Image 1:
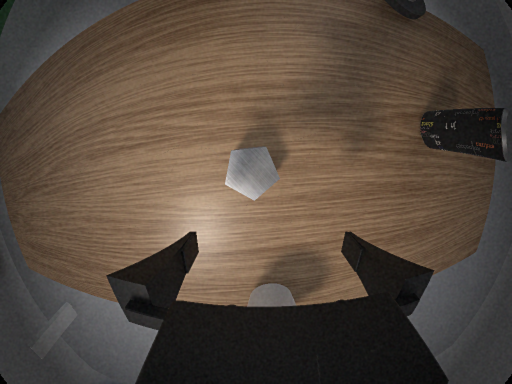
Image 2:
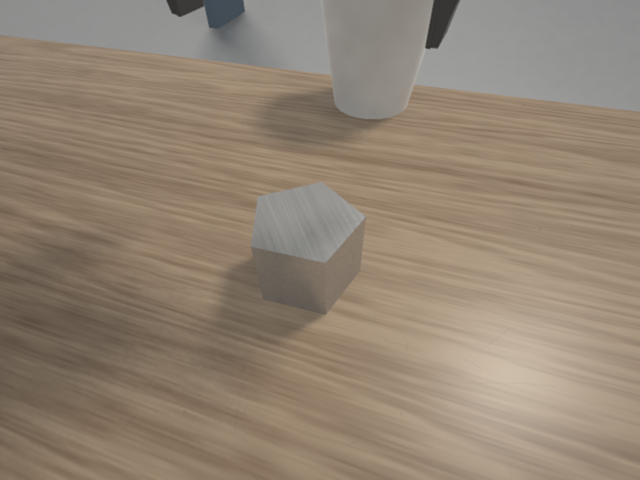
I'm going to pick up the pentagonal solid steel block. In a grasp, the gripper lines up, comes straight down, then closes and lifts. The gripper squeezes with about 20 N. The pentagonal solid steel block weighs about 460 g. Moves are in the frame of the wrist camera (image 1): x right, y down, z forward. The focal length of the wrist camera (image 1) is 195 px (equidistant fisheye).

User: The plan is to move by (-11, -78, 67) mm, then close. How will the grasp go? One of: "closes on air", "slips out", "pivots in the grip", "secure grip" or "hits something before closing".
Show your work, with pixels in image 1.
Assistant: Open fingertips: (206, 145) and (303, 146)
Their height above the table: 14 mm
Way in: clear.
The fingers overlap it by 23 mm from their tips.
Width at the pads: 32 mm
Once gripped, the pads press on it about 20° from head-on.
Weight: about 460 g
Center of mass: (251, 169), 20 mm horizontally from the middle of where it's gripped
The pads can hold that.
Answer: secure grip
